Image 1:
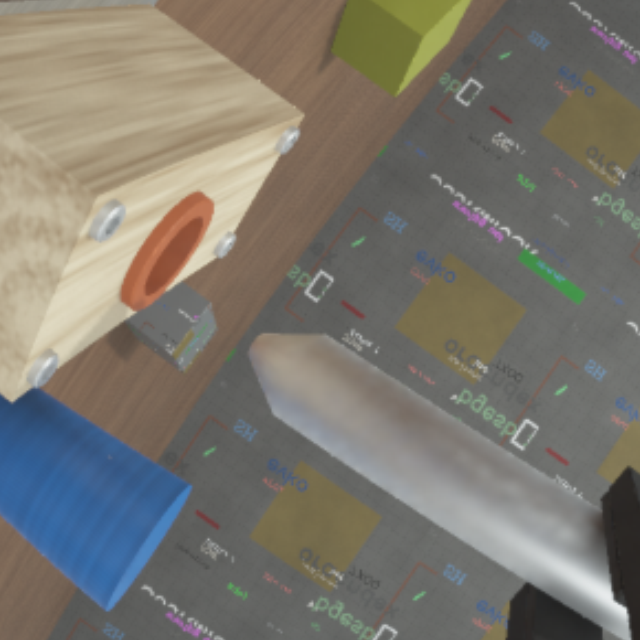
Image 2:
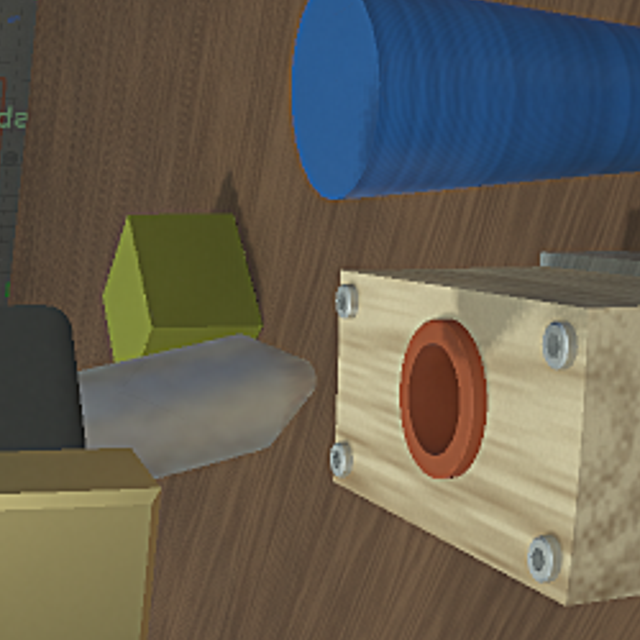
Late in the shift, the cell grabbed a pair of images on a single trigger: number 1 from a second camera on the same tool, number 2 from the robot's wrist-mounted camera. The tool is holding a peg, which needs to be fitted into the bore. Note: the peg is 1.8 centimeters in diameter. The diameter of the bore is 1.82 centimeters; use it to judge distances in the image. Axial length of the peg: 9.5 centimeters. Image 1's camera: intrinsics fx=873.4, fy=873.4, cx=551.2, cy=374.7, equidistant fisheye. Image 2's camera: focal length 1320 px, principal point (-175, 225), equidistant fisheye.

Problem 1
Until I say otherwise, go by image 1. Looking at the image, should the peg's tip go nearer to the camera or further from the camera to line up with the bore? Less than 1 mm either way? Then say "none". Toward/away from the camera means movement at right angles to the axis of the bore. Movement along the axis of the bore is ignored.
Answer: Nearer

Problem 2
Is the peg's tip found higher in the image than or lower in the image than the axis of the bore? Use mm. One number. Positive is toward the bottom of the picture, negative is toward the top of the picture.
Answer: 4.1

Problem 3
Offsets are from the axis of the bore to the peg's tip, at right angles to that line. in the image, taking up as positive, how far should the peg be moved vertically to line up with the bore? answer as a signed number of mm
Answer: +4.1 mm

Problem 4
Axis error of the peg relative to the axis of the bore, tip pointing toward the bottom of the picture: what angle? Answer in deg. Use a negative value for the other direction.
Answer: 2

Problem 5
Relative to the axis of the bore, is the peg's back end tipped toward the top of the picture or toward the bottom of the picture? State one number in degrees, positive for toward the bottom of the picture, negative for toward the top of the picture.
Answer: -2

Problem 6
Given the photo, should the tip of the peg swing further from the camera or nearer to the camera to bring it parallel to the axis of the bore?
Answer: Nearer
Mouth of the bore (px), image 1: (174, 256)
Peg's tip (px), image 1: (256, 345)
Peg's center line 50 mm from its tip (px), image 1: (476, 490)
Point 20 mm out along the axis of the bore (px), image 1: (255, 317)
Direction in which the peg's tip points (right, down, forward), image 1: [-0.85, -0.53, 0.06]
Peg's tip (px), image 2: (306, 376)
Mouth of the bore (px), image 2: (433, 399)
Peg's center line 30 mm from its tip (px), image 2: (138, 420)
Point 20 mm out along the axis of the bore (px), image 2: (322, 405)
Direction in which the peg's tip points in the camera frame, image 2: [0.96, -0.17, 0.22]
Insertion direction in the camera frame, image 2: [1.00, -0.01, 0.03]
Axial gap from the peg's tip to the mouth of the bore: 23.1 mm
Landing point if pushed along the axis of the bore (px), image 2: (435, 370)
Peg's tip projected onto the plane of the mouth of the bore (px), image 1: (163, 275)

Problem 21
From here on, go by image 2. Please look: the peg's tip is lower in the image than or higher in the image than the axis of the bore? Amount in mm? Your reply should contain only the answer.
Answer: Higher, 4.5 mm

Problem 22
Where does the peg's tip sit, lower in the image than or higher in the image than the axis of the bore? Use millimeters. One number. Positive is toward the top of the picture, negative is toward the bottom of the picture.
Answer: 4.5
